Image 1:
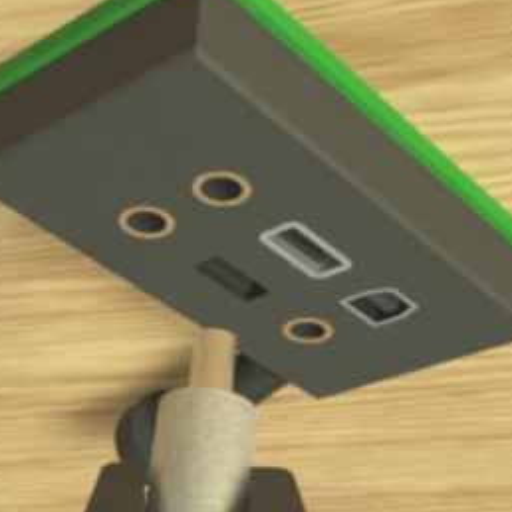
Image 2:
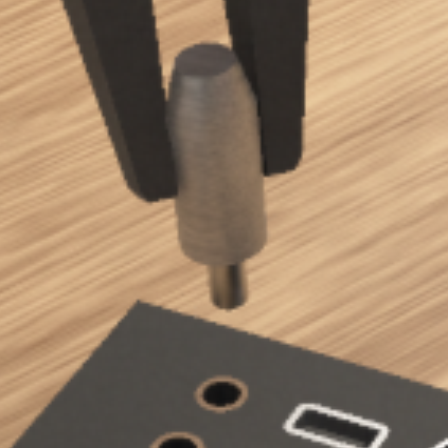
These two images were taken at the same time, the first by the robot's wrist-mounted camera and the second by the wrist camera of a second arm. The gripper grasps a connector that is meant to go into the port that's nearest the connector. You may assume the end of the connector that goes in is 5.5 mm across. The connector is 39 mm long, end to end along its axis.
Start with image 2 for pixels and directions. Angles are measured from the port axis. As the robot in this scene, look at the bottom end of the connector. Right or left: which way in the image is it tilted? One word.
right

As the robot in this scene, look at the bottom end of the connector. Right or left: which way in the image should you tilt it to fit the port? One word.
left

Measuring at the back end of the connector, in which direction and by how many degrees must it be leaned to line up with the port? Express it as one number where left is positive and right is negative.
-2°

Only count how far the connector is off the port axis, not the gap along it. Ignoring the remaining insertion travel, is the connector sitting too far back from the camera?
No.

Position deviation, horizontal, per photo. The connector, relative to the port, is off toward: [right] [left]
Right

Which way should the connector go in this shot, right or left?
It should go left.

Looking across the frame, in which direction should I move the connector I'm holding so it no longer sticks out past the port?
To the left.
